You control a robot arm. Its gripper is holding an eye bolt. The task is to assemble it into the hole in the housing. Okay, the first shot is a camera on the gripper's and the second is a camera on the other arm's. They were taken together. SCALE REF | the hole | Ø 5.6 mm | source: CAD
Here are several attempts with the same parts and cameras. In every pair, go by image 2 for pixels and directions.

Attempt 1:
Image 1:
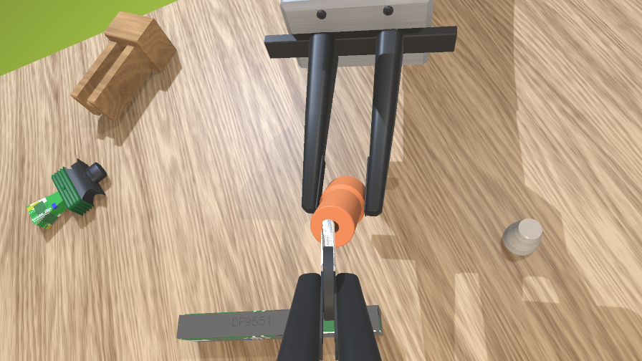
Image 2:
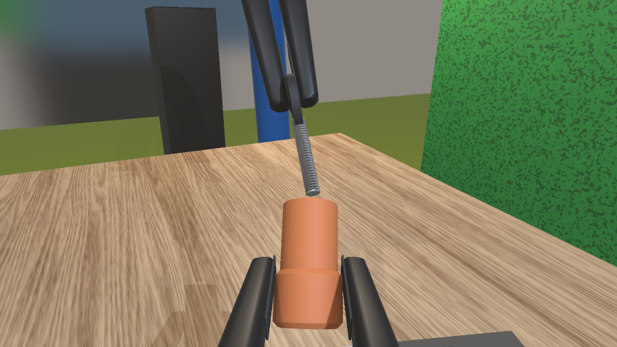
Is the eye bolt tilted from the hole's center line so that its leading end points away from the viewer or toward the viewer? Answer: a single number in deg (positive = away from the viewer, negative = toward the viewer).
-5
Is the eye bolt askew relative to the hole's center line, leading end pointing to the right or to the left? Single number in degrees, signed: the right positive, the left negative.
12
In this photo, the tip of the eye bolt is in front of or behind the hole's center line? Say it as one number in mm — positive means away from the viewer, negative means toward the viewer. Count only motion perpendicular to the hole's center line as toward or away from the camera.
-2.4
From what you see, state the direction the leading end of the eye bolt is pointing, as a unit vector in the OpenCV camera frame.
[0.18, 0.89, -0.42]

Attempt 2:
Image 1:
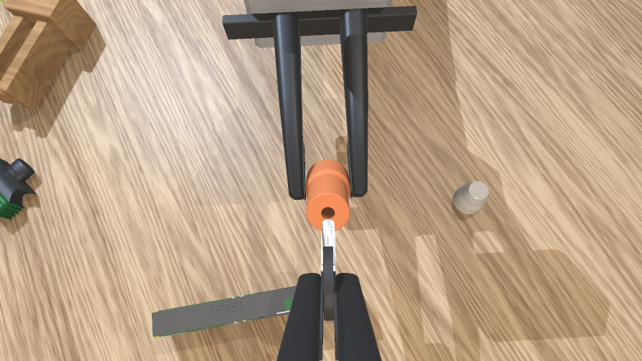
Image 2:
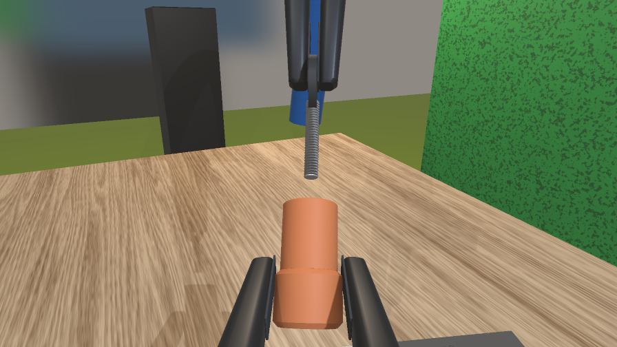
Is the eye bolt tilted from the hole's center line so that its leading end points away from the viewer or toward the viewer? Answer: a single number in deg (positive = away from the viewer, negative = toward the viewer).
0
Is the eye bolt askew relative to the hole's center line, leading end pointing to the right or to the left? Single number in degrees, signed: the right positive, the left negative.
0
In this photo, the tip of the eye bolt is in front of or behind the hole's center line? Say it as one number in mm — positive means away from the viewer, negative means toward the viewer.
0.0
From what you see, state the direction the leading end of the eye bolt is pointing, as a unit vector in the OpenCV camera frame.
[-0.02, 0.94, -0.34]

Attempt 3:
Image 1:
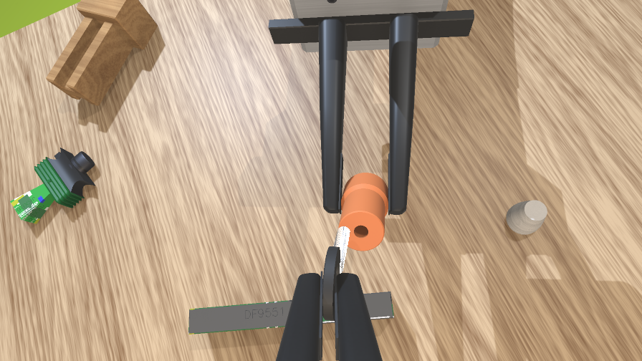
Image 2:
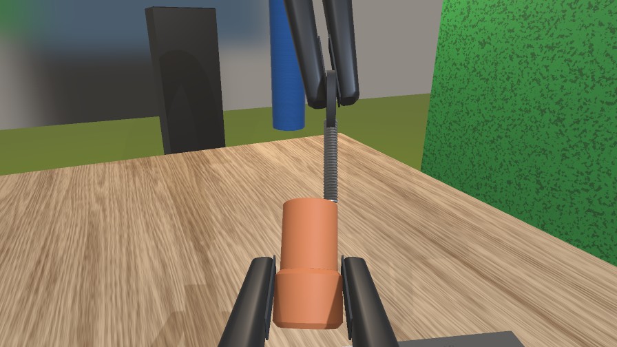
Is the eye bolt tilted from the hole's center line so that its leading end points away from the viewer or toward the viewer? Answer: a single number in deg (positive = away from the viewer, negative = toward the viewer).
5
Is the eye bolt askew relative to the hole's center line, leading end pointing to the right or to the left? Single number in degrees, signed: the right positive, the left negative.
0
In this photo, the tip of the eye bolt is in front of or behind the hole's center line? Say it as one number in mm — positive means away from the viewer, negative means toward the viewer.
-0.1
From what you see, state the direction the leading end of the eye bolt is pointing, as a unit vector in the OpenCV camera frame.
[-0.02, 0.97, -0.25]

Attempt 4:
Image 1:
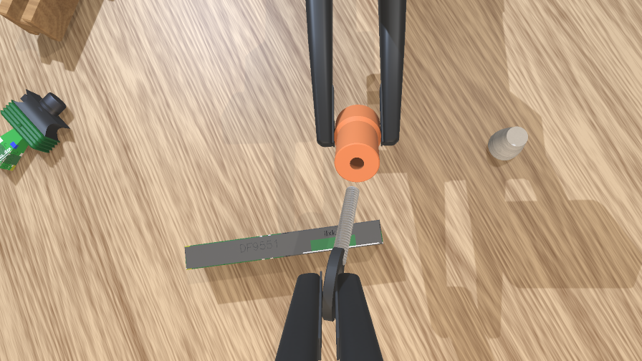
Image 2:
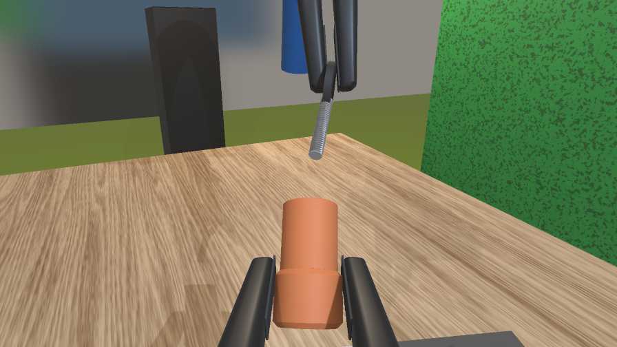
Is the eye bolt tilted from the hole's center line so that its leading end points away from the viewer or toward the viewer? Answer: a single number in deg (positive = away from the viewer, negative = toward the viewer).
-18
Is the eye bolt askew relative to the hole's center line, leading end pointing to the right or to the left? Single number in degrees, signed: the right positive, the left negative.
-8
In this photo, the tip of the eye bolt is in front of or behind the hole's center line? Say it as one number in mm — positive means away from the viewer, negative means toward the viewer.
0.7
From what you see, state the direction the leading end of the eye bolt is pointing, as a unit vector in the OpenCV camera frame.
[-0.17, 0.78, -0.60]
